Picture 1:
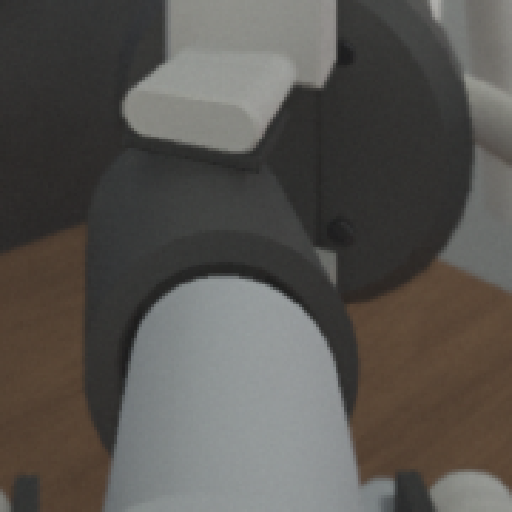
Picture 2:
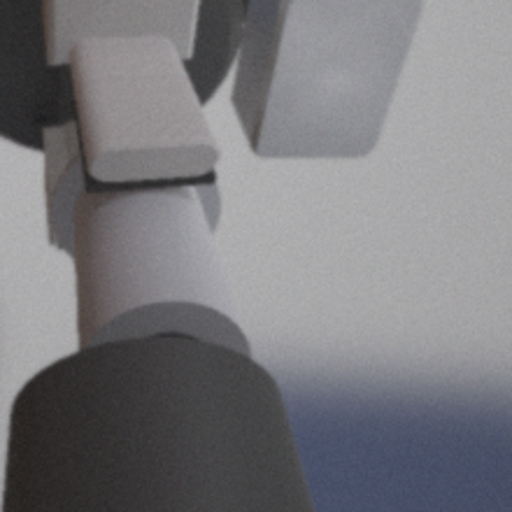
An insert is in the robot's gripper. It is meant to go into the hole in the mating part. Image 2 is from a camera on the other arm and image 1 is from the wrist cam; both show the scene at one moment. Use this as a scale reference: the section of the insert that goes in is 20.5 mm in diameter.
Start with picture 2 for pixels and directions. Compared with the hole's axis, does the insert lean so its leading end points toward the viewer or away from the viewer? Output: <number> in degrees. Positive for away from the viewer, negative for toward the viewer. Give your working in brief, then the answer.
Leading end at (165, 369)
20 mm back along its center line: (143, 247)
If it were straight, that would be at (147, 229)
The difference has a component of 15.7 px away from the viewer
At about 4.57 px/mm, that's 15.7 / 4.57 = 3.4 mm
Its rear end leans asin(3.4 / 20) = 10° that way, so its leading end points toward the viewer
Answer: -10
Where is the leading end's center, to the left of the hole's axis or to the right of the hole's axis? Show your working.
Leading end at (165, 369), hole at (145, 418)
Gap along the axis ≈ 5.2 mm
Pushed straight in, it lands at (172, 418)
Its miss has a component of 26.2 px to the right
Scale that way ≈ 9.12 px/mm
Offset = 26.2 / 9.12 = 2.9 mm
Answer: right
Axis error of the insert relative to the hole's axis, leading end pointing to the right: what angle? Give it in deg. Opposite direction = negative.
3
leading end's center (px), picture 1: (232, 379)
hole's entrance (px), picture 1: (222, 370)
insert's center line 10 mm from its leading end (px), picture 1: (233, 466)
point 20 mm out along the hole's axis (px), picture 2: (130, 260)
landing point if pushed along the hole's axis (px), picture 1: (222, 343)
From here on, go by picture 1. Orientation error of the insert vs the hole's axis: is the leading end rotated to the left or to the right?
right
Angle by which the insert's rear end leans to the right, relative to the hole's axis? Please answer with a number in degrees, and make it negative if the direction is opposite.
-10
